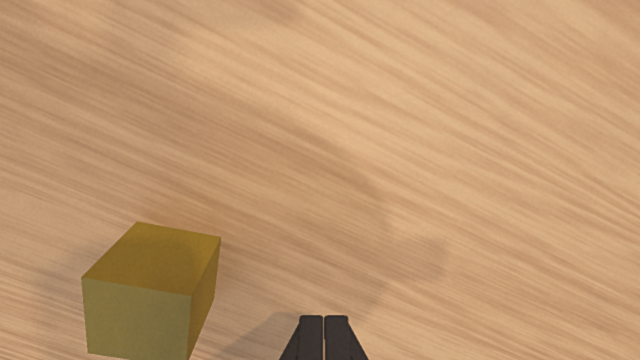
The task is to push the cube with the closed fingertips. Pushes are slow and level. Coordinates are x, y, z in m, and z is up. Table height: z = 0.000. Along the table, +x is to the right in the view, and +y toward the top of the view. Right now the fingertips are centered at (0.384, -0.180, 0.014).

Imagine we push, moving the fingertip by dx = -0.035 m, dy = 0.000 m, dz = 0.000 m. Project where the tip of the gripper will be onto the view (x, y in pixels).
(188, 324)

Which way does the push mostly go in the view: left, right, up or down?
left

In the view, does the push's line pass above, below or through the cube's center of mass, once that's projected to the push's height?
Below it

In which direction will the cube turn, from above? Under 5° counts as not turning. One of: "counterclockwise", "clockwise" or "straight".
clockwise
